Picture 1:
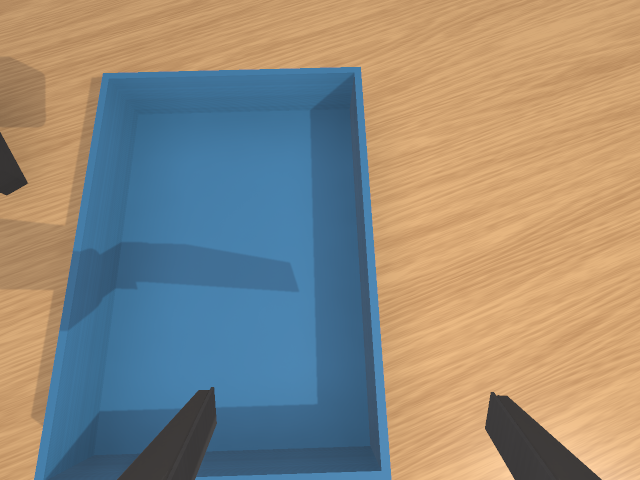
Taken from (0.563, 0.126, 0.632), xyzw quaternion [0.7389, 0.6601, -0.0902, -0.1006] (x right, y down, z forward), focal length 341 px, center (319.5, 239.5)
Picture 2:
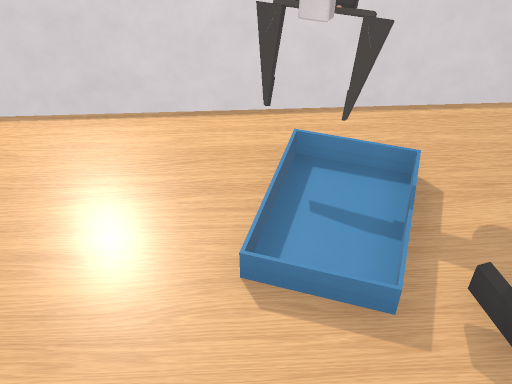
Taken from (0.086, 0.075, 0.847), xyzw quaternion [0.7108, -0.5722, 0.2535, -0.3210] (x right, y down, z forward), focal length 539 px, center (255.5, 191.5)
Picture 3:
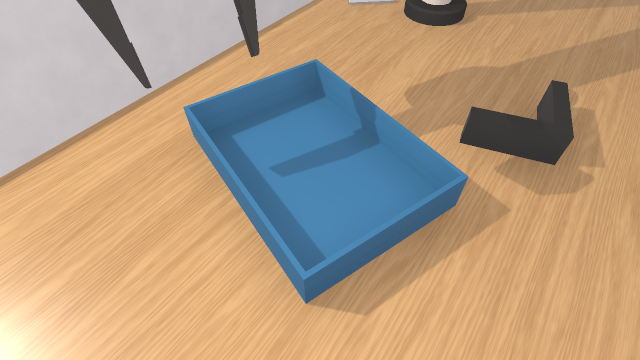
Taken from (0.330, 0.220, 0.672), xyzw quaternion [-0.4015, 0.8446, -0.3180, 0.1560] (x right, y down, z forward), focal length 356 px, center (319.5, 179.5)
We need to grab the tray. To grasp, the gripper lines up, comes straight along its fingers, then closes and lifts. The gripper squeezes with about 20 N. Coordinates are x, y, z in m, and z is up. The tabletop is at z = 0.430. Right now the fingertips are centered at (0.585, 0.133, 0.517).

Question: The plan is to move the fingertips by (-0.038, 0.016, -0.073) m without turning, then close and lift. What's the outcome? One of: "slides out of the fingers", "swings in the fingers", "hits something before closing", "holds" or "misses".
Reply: holds

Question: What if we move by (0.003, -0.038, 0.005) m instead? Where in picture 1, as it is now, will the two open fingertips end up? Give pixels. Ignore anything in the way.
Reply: (80, 434) and (369, 439)

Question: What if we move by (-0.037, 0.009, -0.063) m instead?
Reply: (267, 300) and (429, 303)
